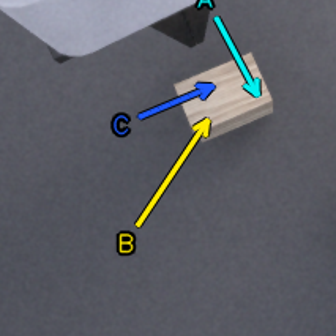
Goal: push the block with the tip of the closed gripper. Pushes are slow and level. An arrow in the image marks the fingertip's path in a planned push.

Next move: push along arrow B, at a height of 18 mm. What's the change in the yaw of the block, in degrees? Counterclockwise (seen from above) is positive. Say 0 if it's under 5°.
0
